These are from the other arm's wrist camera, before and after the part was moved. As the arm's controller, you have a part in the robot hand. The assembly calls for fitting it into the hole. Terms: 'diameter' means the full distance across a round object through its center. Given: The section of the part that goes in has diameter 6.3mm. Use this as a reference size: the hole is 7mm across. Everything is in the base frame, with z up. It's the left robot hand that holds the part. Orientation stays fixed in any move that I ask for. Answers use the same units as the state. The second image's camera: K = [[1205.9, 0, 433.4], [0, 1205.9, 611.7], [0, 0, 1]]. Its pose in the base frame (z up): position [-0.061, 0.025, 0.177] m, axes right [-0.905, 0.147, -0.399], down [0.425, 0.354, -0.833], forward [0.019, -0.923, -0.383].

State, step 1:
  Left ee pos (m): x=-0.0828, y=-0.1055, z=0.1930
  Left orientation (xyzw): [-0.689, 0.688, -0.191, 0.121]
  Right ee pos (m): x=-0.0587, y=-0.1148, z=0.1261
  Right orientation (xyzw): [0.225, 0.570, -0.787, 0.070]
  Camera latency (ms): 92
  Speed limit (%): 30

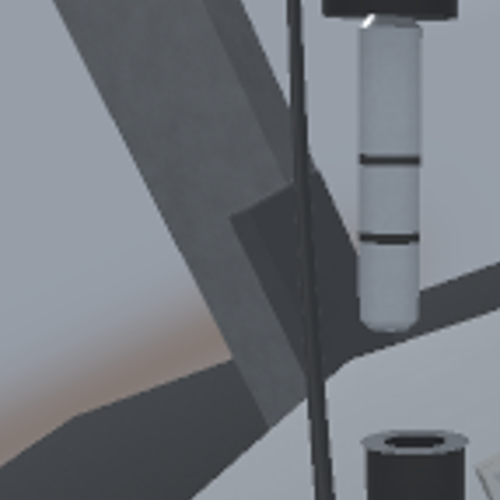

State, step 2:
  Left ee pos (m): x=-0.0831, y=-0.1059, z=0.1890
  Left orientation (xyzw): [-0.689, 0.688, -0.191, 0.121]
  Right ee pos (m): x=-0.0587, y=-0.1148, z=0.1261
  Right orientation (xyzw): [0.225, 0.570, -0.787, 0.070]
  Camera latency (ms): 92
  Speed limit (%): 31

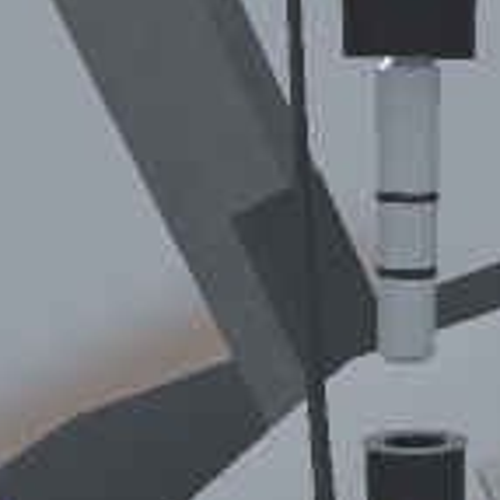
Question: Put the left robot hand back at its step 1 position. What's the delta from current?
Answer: x=0.0003, y=0.0004, z=0.0040
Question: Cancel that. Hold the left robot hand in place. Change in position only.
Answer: x=0.0000, y=0.0000, z=0.0000
